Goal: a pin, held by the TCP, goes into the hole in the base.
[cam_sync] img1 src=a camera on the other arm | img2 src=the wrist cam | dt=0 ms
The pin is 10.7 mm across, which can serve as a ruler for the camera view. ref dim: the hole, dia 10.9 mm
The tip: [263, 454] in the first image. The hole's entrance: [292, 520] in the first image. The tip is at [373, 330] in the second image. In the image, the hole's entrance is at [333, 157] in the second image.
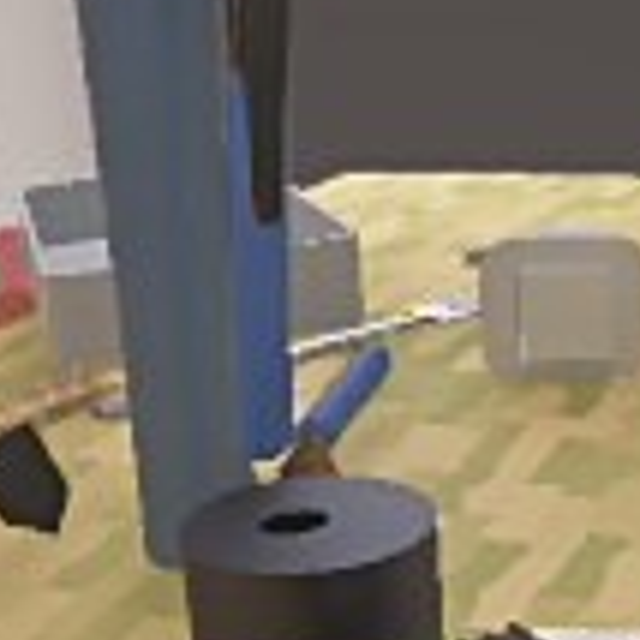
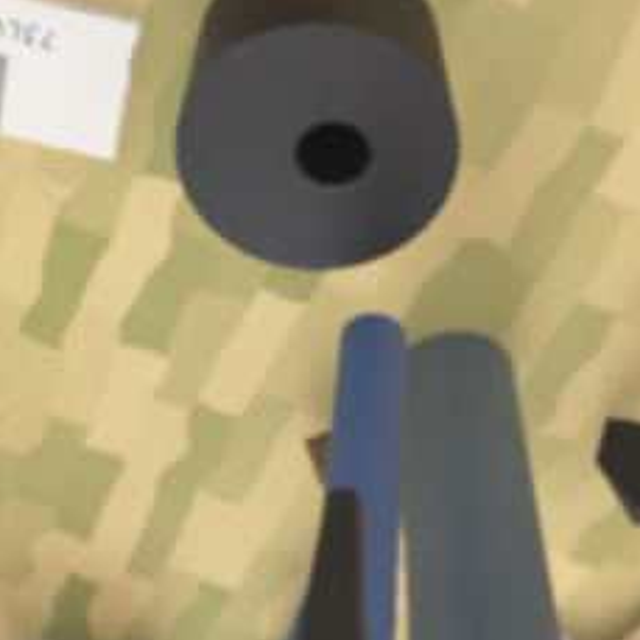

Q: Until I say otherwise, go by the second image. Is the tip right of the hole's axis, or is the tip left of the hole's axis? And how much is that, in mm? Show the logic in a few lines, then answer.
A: Tip at [373, 330], hole at [333, 157]
Gap along the axis ≈ 0.4 mm
Pushed straight in, it lands at [373, 329]
Its miss has a component of 35.1 px right
Scale that way ≈ 6.5 px/mm
Offset = 35.1 / 6.5 = 5.4 mm
=> 5.4 mm right

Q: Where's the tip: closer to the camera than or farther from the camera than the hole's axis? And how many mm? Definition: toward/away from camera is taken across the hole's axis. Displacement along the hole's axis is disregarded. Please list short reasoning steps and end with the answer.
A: The second image: tip at [373, 330], hole at [333, 157]
The first image: tip at [263, 454], hole at [292, 520]
Let g be the gap along the axis, d the offset away from the second image's camera, and s the offset to the right in the second image
s ≈ 5.4 mm
In the second image it looks 28.2 mm out along the axis: 0.51 g + 0.86 d - 0.03 s = 28.2
In the first image it looks 12.5 mm out along the axis: 0.93 g + 0.37 d + 0.02 s = 12.5
Solving: g = 0.3 mm, d = 32.8 mm
=> 32.8 mm farther

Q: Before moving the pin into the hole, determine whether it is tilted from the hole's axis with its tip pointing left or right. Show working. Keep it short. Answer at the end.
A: Tip at [373, 330]
30 mm back along its center line: [364, 463]
If it were straight, that would be at [379, 464]
The difference has a component of 14.7 px left
At about 7.11 px/mm, that's 14.7 / 7.11 = 2.1 mm
Its back end leans asin(2.1 / 30) = 4° that way, so its tip points right
=> right

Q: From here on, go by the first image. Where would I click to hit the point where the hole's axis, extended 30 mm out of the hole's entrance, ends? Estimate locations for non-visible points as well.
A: [275, 341]

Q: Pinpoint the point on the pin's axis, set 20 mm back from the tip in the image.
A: [261, 347]

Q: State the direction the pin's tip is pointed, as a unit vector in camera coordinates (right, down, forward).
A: [-0.02, 0.90, 0.44]

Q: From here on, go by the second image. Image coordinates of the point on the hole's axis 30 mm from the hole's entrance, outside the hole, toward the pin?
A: [333, 280]

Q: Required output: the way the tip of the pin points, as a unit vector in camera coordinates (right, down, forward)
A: [0.10, -0.45, 0.89]

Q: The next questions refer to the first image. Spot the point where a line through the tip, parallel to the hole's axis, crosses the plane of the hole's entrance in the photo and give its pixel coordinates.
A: [263, 456]
